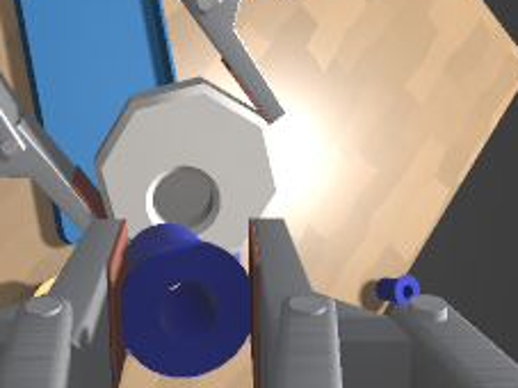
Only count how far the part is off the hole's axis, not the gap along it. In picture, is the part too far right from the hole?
No
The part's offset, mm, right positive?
-6 mm
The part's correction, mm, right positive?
6 mm
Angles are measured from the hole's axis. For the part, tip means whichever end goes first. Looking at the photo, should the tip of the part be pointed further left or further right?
It should be pointed further right.
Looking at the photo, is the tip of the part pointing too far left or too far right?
It's pointing too far left.
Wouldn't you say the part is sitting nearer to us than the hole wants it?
Yes
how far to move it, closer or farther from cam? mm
farther, 10 mm
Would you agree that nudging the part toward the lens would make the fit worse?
Yes
